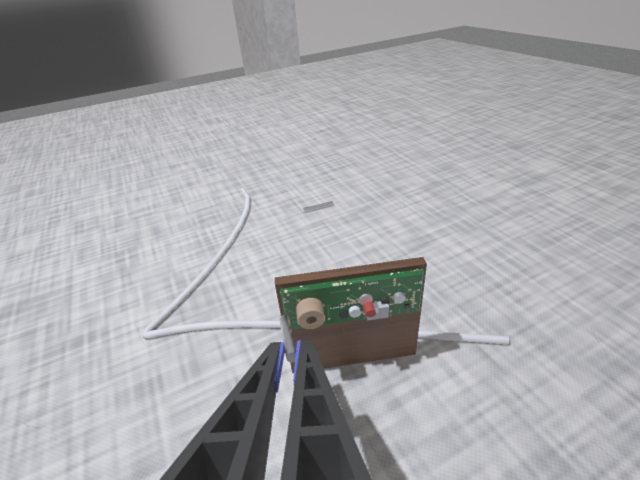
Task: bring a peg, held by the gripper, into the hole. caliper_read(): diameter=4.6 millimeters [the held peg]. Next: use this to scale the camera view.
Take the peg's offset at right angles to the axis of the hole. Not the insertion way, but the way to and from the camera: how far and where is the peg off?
5 mm too close to the camera
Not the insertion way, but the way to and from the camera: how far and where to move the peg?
5 mm farther from the camera
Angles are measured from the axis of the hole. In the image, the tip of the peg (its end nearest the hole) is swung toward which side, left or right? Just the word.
left
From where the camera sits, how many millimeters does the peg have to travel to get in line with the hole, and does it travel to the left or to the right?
13 mm, to the right
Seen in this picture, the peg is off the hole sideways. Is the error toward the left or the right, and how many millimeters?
Toward the left, 13 mm
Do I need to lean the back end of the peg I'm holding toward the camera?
No.
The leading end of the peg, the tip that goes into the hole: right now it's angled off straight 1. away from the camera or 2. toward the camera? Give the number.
1
